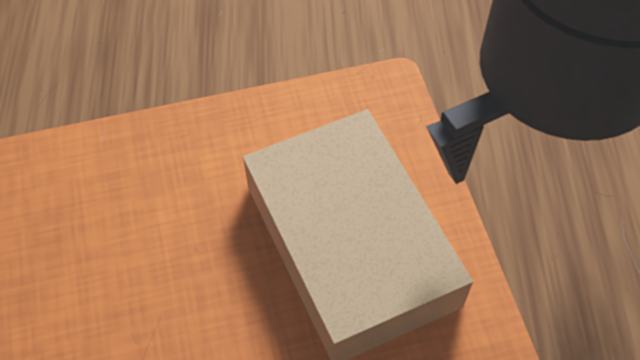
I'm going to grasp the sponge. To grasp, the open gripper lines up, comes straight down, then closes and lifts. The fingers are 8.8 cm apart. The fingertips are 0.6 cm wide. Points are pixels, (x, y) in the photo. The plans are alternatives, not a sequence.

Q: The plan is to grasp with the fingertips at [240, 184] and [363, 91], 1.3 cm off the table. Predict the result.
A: It slips out as the fingers close.

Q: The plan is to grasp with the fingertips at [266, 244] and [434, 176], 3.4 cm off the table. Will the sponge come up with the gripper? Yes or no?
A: No

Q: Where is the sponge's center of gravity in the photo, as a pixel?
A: [351, 230]

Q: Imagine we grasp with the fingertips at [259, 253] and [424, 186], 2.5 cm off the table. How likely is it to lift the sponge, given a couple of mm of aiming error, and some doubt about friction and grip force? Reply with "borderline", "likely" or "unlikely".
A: likely

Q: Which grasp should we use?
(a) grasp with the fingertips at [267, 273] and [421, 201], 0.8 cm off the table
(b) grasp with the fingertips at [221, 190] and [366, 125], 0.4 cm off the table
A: (a)

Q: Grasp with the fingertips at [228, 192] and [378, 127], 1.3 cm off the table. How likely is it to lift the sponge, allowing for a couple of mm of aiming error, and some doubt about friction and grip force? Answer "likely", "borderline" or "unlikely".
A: likely

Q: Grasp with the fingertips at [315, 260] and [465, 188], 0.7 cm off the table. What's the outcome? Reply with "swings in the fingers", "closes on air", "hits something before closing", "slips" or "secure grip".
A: hits something before closing

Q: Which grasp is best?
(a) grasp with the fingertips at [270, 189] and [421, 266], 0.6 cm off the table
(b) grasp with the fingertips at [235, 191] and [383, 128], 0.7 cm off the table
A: (b)

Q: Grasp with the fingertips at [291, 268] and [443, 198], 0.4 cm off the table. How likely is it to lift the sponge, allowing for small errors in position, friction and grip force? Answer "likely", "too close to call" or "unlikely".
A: too close to call
